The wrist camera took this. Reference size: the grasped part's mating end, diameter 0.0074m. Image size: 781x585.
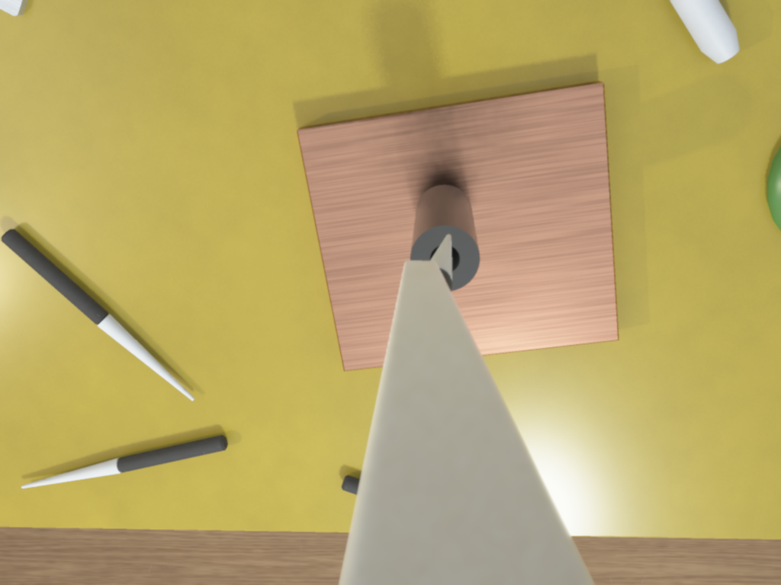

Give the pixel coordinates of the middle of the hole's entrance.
(444, 259)
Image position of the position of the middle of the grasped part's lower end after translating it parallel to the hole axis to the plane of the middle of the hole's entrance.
(448, 222)
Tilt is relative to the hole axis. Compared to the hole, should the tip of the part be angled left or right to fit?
Left.
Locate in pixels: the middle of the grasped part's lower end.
(448, 236)
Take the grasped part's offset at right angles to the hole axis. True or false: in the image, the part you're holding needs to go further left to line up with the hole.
True
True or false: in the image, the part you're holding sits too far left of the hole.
False
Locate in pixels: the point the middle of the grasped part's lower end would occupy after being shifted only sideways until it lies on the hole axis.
(445, 275)
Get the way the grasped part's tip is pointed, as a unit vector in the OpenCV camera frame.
[0.14, -0.26, 0.96]
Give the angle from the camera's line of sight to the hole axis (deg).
18°
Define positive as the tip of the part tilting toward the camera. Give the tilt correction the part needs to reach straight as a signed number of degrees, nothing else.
5
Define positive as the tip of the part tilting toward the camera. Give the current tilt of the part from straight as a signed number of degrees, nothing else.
-5
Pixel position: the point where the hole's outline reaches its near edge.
(444, 244)
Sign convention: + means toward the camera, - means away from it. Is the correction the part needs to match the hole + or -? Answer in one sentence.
The correction is -.
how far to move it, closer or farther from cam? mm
farther, 12 mm
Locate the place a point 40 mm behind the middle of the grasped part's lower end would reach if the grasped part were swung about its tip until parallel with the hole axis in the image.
(450, 281)
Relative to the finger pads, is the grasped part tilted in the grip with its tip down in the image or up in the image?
down
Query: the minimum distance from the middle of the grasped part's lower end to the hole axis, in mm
12 mm
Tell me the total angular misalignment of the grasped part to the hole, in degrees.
6°
